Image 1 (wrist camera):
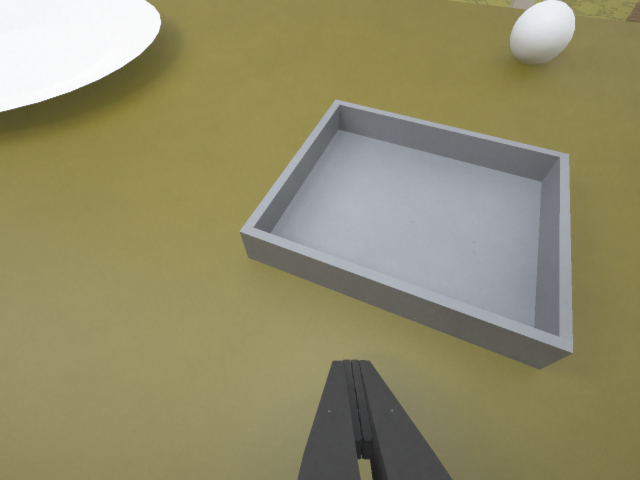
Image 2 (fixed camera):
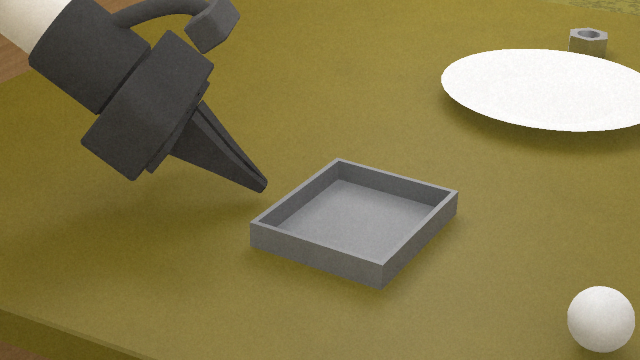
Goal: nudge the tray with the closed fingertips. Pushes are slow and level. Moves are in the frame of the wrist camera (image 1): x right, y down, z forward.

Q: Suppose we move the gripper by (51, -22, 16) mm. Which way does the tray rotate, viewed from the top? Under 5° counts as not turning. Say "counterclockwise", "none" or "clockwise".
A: counterclockwise

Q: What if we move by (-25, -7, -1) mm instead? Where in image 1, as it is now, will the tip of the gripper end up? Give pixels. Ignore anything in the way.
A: (274, 346)
